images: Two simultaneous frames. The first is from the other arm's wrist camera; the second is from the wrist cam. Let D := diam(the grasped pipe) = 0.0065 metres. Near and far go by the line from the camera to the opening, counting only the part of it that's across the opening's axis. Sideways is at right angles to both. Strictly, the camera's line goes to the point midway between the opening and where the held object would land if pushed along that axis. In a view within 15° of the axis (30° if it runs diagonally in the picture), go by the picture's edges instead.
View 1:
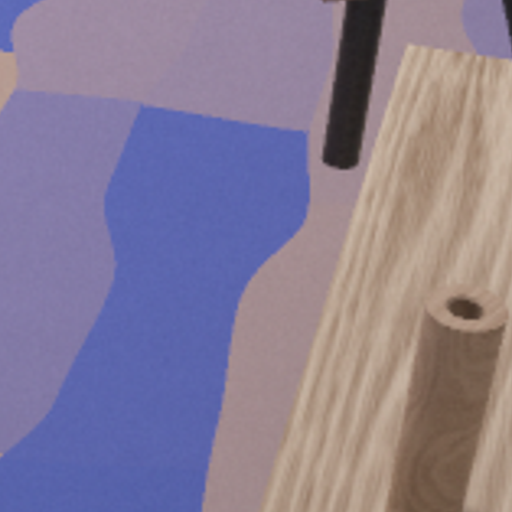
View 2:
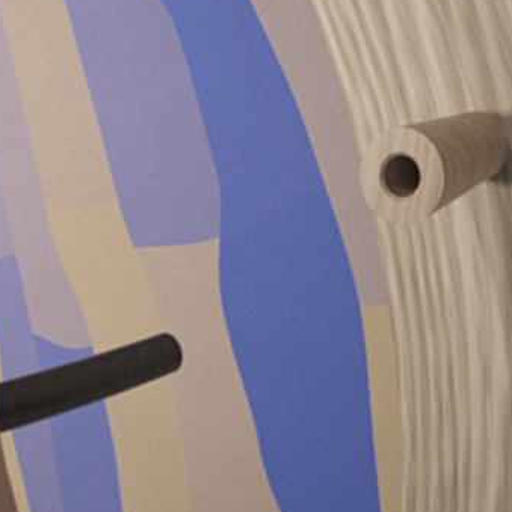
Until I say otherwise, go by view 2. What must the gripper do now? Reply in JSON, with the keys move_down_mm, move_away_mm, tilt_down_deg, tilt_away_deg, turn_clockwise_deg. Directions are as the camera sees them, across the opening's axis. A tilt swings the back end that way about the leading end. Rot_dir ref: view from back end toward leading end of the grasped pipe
{"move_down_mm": -10.6, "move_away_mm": -29.5, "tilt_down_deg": 2, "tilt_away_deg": 1, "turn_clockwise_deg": 0}
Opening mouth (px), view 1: (466,307)
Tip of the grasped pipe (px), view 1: (340,160)
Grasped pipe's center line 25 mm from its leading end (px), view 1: (363,21)
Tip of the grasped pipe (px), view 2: (167,352)
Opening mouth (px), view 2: (400,176)
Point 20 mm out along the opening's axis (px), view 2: (348,196)
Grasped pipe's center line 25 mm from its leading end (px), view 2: (26,400)
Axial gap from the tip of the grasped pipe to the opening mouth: 35.7 mm
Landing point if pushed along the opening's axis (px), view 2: (296,293)
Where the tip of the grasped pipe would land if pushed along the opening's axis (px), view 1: (316,330)
